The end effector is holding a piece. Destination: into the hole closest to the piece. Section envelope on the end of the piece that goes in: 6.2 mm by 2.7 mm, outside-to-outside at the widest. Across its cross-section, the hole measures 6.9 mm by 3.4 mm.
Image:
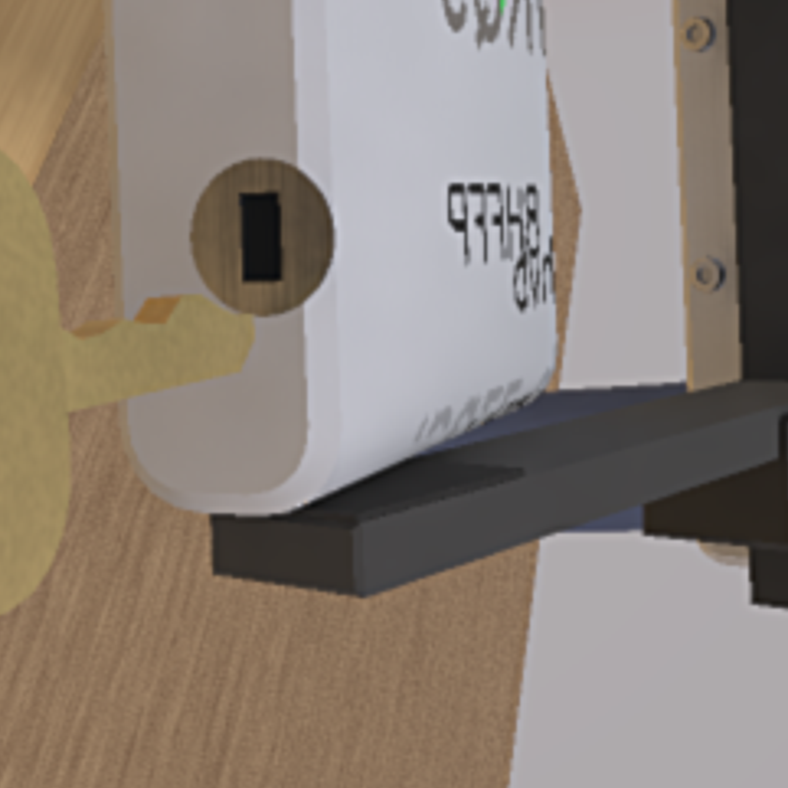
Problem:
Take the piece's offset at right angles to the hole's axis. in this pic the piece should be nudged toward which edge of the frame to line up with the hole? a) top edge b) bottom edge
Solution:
a
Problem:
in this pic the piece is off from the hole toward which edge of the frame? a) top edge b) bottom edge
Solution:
b
